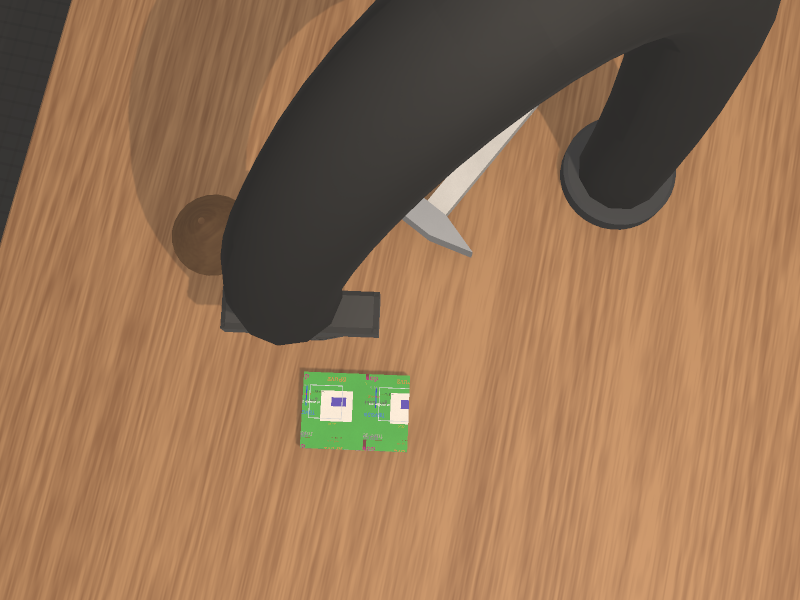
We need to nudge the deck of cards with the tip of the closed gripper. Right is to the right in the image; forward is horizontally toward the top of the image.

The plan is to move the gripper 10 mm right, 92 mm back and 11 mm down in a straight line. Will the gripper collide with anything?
Yes.
